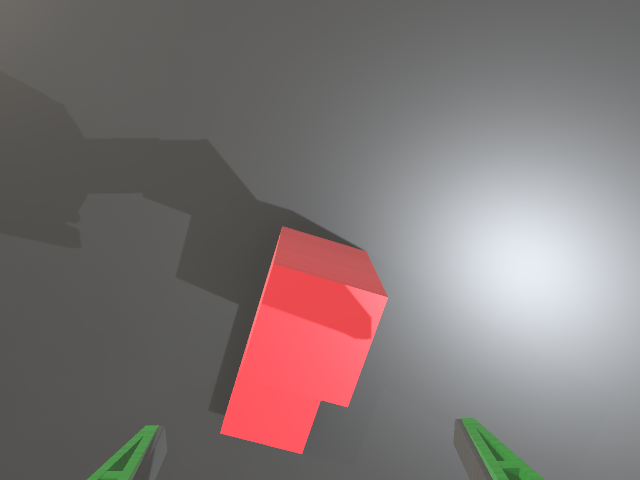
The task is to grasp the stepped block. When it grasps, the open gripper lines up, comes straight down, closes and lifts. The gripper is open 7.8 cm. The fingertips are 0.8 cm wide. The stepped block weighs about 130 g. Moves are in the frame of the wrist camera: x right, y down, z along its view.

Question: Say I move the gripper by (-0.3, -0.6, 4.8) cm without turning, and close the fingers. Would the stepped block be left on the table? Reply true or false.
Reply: false
